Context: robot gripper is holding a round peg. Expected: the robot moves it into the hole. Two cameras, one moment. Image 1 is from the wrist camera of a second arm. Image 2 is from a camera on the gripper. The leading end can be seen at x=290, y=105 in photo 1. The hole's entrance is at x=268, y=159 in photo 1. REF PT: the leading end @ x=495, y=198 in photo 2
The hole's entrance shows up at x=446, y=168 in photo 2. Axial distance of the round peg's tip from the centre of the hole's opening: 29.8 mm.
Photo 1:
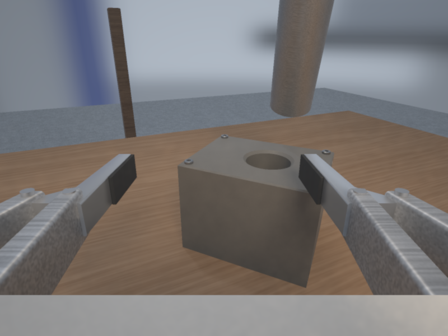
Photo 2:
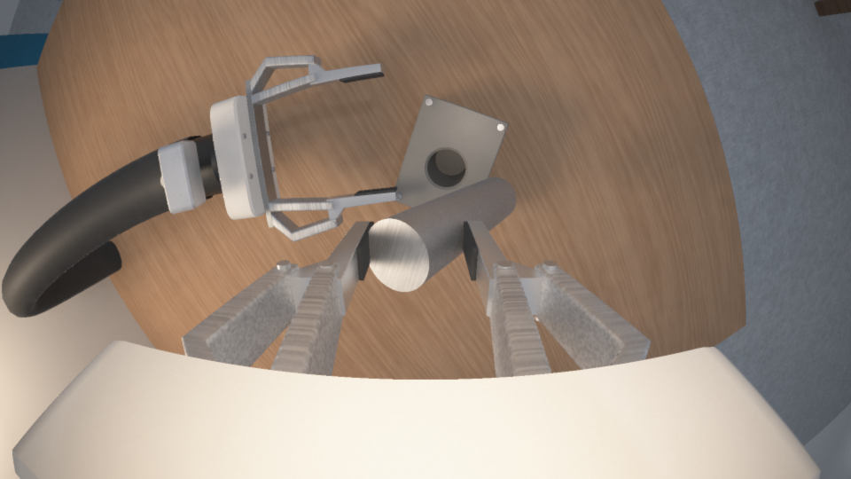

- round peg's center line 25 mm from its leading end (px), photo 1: x=294, y=75
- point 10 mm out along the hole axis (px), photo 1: x=269, y=145
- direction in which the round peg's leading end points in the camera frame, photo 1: [0.04, 0.69, 0.73]
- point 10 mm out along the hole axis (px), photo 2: x=445, y=170
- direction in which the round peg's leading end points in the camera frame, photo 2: [0.50, -0.29, 0.82]
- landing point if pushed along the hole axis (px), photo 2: x=493, y=190
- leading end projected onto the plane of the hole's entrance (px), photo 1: x=286, y=141
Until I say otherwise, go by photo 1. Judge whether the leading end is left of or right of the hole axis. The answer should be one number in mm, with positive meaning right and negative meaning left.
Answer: 12
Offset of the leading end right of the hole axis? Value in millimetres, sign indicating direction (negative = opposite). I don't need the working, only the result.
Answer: 12
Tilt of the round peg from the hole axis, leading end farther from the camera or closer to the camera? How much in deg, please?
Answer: 22° farther
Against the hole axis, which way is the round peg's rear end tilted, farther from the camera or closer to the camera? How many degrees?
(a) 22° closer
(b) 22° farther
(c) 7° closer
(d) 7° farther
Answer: a
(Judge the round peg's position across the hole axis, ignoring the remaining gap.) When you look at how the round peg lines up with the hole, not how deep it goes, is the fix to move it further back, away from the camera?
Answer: No
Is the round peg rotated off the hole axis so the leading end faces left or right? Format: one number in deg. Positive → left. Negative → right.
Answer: 1
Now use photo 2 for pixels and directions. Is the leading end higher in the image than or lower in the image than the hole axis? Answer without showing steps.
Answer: lower
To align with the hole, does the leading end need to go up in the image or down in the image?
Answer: up
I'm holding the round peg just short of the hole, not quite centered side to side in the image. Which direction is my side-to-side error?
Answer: Rightward.
